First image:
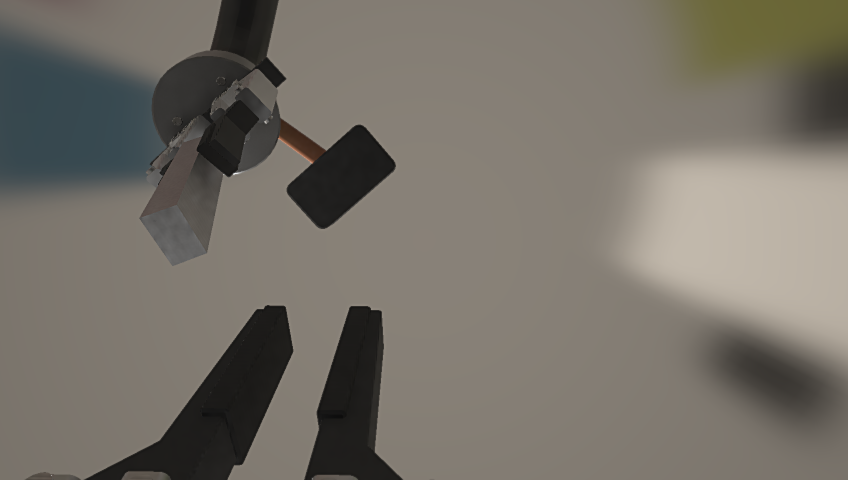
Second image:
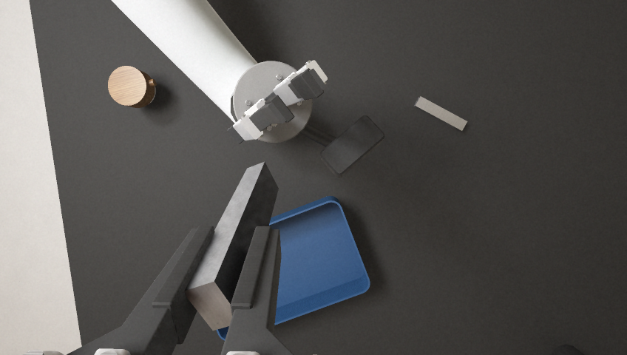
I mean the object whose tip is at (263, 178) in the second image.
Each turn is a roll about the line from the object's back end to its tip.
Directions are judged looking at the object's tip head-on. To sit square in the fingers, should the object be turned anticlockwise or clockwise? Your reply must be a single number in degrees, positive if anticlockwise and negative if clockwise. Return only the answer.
22
